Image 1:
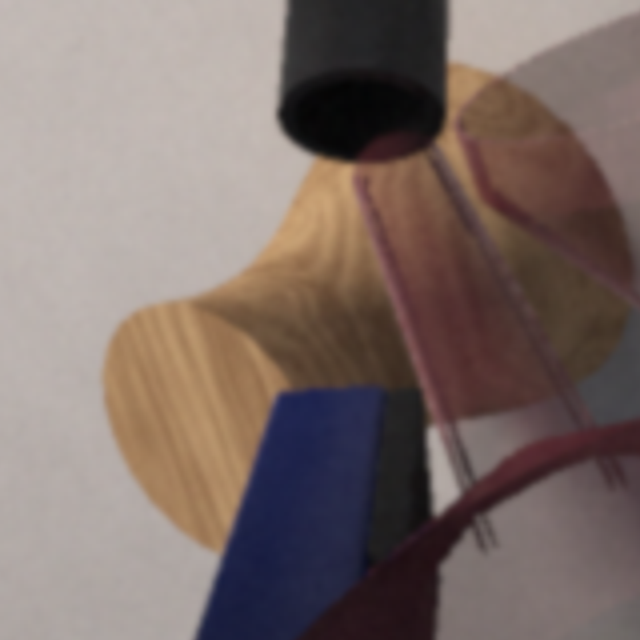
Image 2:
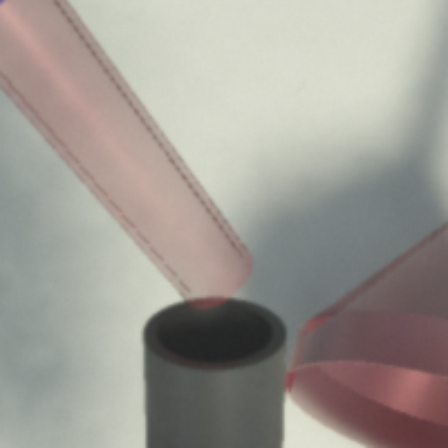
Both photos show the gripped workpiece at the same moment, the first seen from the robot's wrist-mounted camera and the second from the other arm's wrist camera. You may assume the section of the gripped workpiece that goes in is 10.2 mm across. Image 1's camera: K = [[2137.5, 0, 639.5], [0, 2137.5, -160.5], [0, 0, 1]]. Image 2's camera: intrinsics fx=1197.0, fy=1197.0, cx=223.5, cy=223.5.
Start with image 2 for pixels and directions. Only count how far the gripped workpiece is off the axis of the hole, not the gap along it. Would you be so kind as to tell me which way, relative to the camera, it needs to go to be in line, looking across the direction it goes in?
Toward the camera

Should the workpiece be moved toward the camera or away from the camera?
toward the camera

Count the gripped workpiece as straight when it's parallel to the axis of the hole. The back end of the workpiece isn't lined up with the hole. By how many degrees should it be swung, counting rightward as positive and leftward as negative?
+32°

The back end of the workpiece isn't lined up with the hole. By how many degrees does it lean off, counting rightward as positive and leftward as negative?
-32°

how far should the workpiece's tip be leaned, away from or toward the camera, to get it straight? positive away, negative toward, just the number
-11°

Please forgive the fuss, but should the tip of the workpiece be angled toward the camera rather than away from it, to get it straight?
Yes

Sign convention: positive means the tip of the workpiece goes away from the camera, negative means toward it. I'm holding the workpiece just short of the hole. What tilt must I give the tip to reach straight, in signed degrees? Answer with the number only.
-11
